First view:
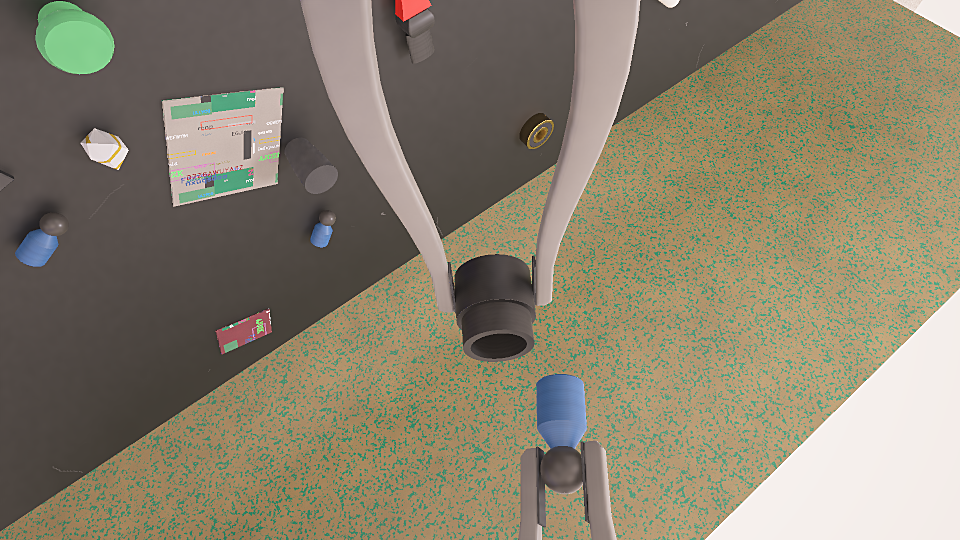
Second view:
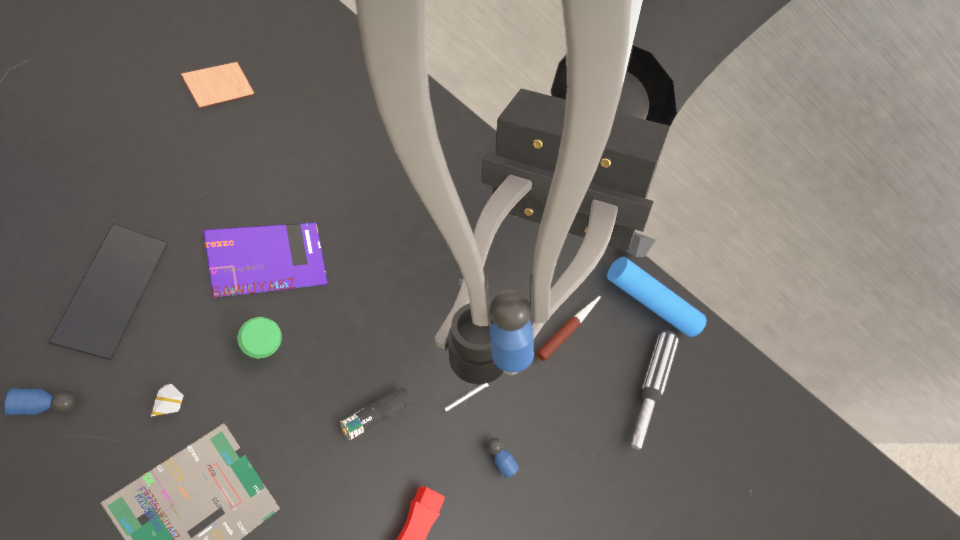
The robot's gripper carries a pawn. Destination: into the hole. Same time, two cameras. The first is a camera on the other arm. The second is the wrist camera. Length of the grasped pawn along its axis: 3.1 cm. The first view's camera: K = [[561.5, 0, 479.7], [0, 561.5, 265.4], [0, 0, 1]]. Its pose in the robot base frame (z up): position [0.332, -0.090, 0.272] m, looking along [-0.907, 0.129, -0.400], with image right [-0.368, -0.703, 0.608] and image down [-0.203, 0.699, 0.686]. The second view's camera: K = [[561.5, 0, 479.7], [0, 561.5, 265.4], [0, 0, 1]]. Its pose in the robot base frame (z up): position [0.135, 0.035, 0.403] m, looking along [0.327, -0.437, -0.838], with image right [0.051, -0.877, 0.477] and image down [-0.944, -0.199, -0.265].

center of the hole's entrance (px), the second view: (479,325)
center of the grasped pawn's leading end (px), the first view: (559,383)
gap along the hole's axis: 8.2 mm
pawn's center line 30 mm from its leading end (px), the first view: (564,490)
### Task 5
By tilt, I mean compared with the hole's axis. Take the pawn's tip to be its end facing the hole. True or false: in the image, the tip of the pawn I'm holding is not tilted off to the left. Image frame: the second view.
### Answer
True
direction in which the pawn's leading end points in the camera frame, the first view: [0.04, -0.81, 0.58]
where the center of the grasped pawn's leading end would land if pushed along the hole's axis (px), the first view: (555,357)
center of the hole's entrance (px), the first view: (498,346)
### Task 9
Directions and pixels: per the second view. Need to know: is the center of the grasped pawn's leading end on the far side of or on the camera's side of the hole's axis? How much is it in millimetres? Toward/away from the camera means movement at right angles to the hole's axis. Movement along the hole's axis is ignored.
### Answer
camera's side, 15.7 mm
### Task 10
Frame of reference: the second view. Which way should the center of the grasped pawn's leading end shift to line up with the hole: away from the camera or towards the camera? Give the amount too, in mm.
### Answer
away, 15.7 mm
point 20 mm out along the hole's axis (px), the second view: (480,293)
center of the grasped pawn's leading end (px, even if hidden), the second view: (512,355)
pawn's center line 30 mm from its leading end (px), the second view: (509,299)
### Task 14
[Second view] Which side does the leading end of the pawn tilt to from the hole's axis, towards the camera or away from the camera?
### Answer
towards
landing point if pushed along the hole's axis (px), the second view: (511,366)
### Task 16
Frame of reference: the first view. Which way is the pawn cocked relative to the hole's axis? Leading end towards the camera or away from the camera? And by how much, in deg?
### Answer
away, 2°
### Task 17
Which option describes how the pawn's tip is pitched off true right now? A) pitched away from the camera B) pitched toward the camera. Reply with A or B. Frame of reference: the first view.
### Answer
A
